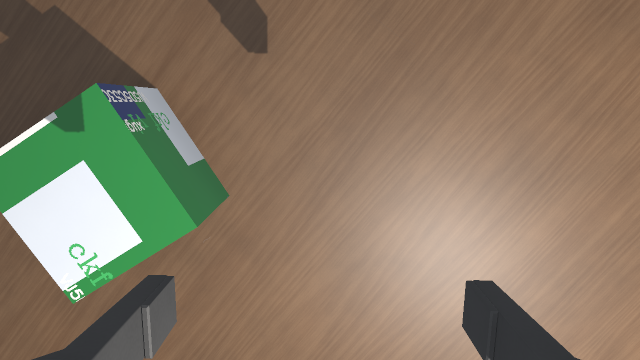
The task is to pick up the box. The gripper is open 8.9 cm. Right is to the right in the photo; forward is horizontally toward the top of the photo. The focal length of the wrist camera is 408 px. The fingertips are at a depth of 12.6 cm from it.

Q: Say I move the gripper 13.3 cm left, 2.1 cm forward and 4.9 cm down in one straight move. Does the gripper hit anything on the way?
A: No.

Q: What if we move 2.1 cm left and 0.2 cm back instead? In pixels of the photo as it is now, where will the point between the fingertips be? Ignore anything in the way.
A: (250, 307)

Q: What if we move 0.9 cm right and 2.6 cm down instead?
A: (344, 267)

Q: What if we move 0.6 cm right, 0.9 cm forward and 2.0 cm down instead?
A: (336, 250)

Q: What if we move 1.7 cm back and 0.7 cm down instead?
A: (319, 338)
